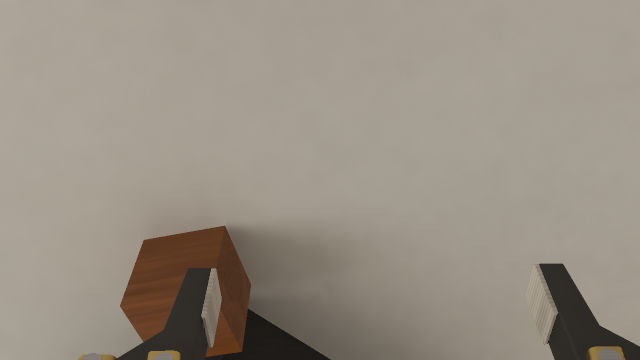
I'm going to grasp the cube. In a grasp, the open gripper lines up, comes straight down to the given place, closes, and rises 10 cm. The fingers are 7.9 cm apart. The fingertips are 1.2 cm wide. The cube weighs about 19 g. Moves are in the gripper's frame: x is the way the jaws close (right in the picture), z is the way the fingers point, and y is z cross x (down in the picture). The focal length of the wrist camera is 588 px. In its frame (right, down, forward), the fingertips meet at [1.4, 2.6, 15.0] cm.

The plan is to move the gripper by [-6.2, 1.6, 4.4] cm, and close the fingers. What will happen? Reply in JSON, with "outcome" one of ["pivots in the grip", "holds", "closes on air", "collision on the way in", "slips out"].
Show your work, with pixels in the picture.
Open fingertips: [60, 221] and [296, 218]
Their height above the table: 1.2 cm
Way in: clear.
Between the pads: nothing. They close 0.7 cm to the side of it.
Answer: {"outcome": "closes on air"}
